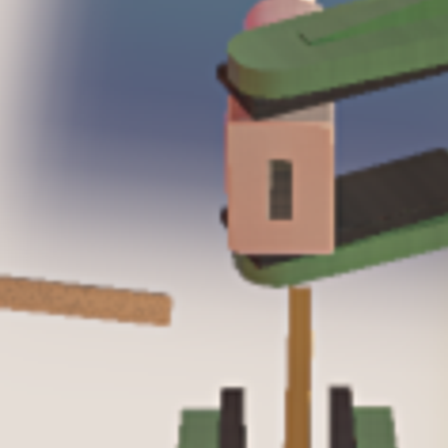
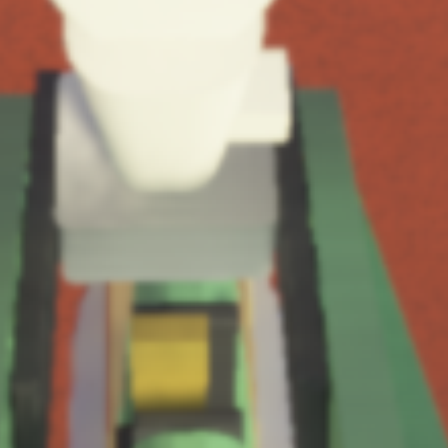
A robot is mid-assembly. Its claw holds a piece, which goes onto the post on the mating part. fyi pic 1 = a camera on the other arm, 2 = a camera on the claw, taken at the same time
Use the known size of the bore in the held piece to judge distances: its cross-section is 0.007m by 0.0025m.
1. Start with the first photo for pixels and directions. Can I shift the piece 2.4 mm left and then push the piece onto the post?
No. That move goes the wrong way. Move the piece 2.4 mm right. Then push it straight on.
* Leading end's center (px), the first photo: (280, 190)
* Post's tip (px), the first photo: (300, 317)
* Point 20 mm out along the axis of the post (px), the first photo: (303, 191)
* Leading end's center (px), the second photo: (166, 204)
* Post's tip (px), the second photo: (168, 328)
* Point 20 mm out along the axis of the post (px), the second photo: (167, 238)
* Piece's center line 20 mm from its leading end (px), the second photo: (164, 90)
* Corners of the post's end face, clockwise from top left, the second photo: (129, 316), (207, 315), (208, 341), (129, 342)
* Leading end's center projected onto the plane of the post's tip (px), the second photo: (168, 297)
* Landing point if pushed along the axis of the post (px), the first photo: (274, 316)
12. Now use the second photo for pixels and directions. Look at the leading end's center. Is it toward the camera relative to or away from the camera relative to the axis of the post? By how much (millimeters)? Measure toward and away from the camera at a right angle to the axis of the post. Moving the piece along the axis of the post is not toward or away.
2.4 mm away
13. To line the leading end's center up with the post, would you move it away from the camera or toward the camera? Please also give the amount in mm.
2.4 mm toward
